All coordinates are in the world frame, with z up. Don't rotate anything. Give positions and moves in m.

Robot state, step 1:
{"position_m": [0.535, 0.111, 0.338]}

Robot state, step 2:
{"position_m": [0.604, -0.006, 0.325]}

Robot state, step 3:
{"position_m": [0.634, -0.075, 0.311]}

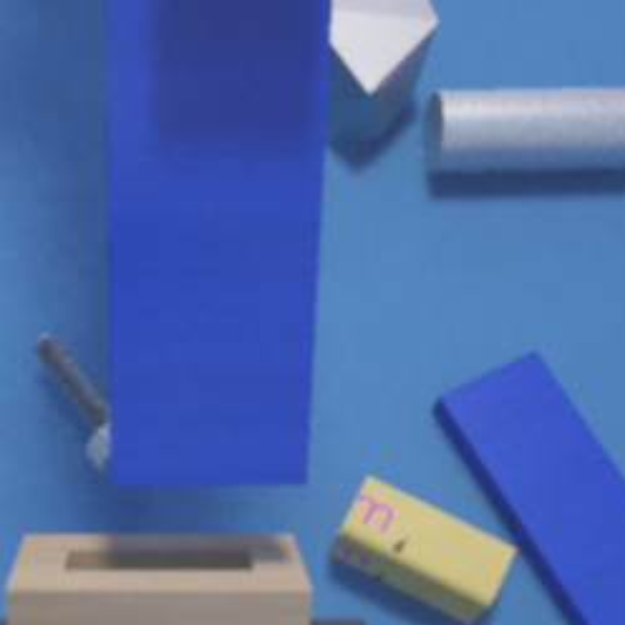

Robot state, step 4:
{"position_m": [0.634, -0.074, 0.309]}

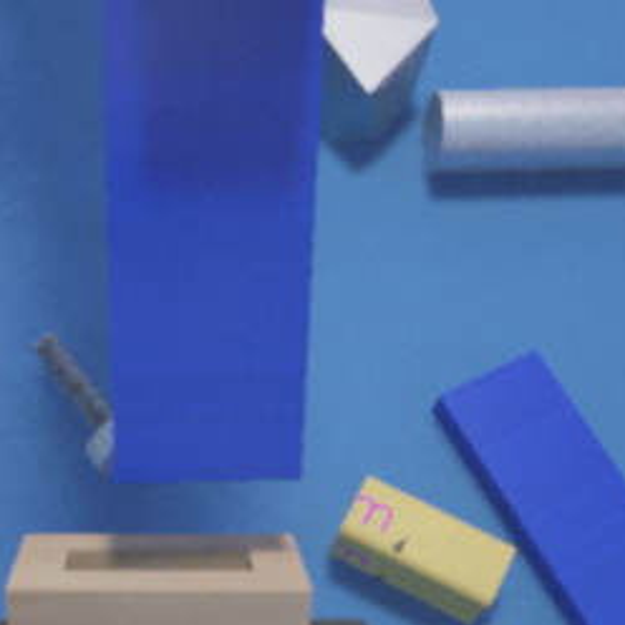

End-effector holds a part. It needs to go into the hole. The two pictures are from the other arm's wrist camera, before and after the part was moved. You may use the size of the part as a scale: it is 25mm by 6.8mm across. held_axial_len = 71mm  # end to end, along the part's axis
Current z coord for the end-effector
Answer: 0.309 m

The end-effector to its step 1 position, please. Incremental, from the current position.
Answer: [-0.099, 0.185, 0.029]

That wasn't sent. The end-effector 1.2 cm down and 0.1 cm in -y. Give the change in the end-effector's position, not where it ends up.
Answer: [0.000, -0.001, -0.012]
